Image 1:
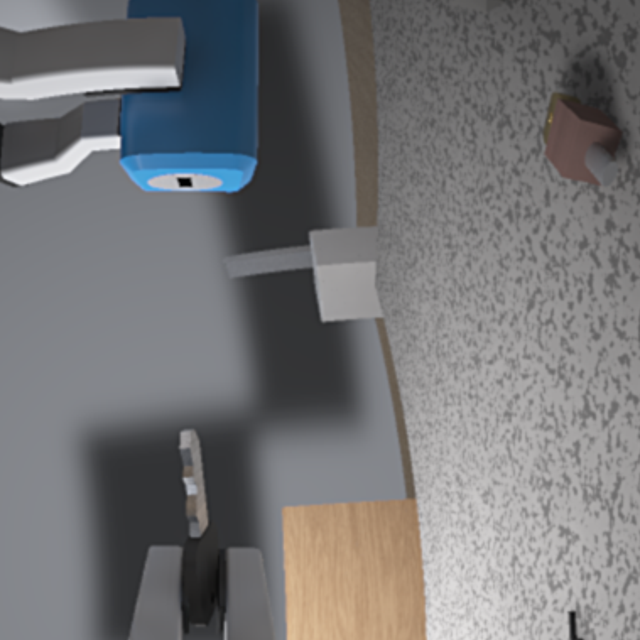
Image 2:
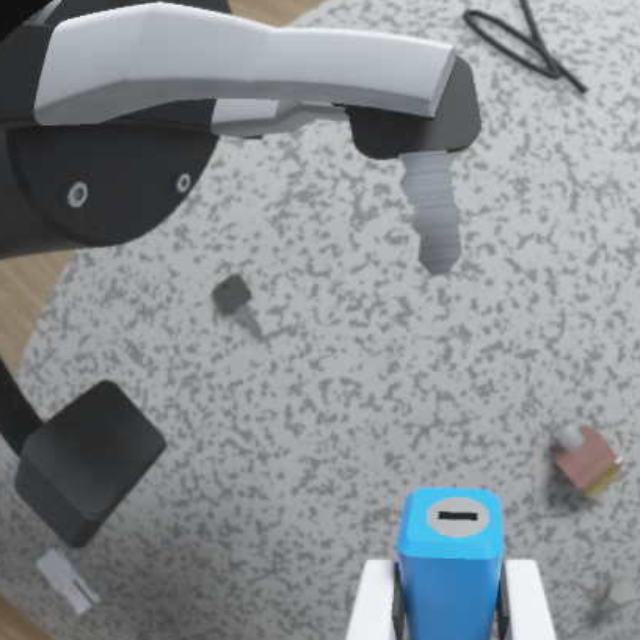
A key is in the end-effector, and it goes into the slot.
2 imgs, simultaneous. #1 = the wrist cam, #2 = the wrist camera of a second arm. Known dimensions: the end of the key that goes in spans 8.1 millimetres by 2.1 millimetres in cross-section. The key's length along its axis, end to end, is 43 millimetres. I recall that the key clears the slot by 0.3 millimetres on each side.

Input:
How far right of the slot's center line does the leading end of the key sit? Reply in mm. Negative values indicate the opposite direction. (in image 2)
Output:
-4
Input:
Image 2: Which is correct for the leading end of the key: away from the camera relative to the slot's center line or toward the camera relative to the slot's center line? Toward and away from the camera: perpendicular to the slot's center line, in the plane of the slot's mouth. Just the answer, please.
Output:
away
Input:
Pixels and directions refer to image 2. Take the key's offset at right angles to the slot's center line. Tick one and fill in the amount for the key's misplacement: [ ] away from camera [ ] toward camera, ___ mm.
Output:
Away from camera, 1 mm
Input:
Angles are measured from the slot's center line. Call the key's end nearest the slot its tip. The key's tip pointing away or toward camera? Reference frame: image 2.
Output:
toward
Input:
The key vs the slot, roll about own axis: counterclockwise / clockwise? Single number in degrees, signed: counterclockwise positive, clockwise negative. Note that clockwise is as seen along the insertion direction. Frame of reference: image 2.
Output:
12
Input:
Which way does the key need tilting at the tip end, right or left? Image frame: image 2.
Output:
Left
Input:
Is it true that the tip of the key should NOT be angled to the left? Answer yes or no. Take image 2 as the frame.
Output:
no
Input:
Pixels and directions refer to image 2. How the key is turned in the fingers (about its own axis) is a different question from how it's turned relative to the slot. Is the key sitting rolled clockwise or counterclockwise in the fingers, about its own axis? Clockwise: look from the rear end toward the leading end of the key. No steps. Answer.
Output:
counterclockwise
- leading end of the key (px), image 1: (187, 430)
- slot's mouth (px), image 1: (185, 182)
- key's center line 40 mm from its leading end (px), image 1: (207, 600)
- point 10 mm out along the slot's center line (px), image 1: (184, 228)
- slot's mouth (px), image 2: (457, 516)
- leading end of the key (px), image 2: (439, 274)
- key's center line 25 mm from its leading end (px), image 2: (418, 139)
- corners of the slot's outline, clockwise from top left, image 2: (438, 511), (477, 512), (477, 520), (437, 519)
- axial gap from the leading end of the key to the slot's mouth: 52 mm
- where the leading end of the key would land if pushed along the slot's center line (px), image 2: (441, 512)
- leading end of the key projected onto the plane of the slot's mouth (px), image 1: (190, 177)
